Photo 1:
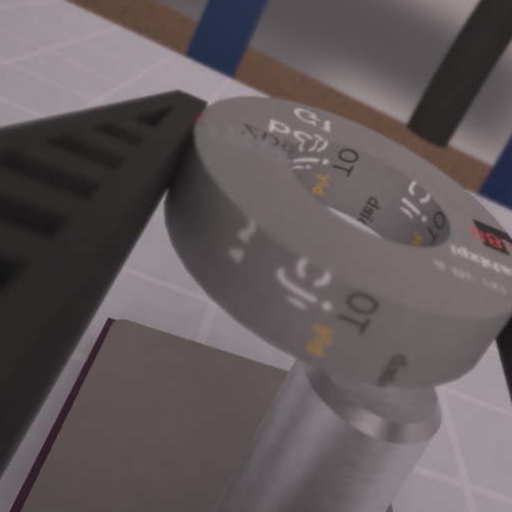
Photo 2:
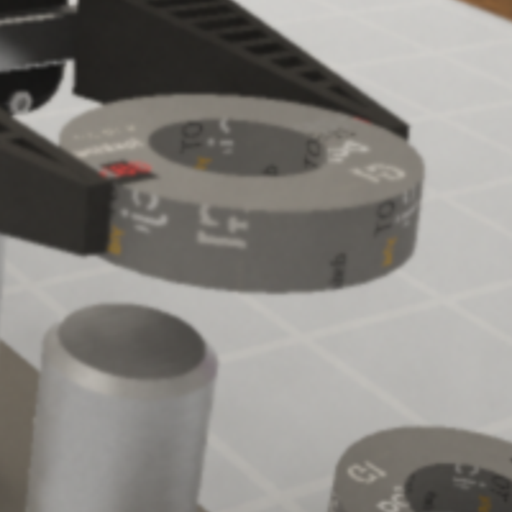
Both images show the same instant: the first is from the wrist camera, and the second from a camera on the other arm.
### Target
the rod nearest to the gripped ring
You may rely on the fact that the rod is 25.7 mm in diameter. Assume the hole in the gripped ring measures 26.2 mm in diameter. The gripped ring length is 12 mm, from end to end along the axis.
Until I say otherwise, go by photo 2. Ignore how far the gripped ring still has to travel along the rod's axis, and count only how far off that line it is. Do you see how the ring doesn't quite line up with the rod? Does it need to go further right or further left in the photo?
It needs to go further left.
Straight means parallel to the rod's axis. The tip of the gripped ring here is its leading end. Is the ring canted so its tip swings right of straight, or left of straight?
Right
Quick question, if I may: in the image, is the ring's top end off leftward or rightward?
It is off 3° leftward.
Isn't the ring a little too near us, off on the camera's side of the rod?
No
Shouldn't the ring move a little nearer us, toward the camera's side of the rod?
Yes
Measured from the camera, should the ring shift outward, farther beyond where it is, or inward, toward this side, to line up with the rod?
Inward
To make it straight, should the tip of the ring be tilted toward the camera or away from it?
The tip should be tilted 4° away from the camera.
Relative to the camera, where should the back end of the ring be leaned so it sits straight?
Toward the camera
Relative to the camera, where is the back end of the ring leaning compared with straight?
Away from the camera
